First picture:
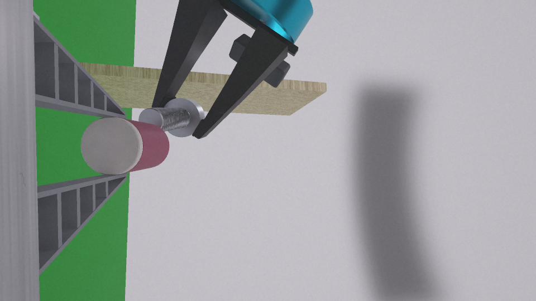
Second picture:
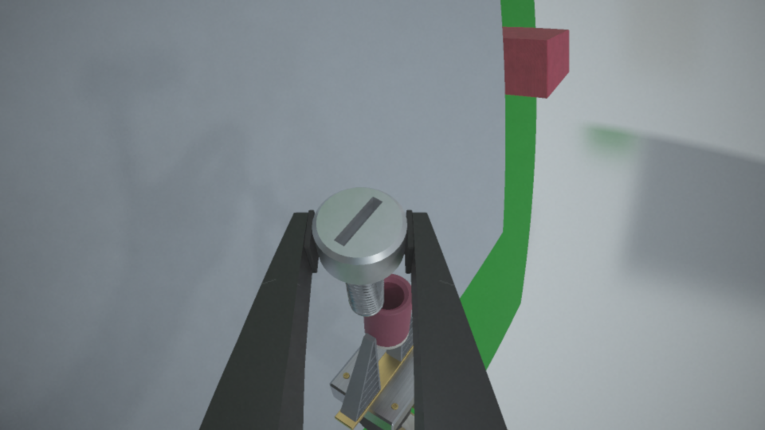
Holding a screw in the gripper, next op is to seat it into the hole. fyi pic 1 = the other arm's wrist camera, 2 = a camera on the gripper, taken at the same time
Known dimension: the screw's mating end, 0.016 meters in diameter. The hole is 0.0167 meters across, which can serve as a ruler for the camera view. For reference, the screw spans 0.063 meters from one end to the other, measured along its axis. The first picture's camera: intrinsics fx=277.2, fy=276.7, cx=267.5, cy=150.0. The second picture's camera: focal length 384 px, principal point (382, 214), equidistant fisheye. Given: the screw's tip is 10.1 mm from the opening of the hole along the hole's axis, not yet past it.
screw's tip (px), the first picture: (150, 120)
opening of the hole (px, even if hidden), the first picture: (147, 145)
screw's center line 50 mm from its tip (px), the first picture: (181, 117)
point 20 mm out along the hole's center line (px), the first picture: (160, 145)
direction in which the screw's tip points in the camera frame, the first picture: [-0.07, 0.15, -0.99]
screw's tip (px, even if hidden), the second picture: (366, 301)
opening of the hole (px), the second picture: (387, 293)
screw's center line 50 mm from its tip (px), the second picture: (360, 242)
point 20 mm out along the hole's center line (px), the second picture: (388, 268)
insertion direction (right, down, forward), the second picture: [-0.01, 0.72, 0.70]
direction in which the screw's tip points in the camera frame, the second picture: [0.00, 0.60, 0.80]
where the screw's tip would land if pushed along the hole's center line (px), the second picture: (366, 312)
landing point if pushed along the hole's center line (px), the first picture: (143, 119)

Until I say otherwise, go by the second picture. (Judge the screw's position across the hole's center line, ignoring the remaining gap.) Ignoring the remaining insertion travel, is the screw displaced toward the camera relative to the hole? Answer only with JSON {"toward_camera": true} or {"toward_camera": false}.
{"toward_camera": true}

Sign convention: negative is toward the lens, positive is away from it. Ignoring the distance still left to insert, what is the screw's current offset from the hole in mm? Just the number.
-11.2

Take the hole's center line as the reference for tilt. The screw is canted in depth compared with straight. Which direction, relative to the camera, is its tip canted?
Away from the camera
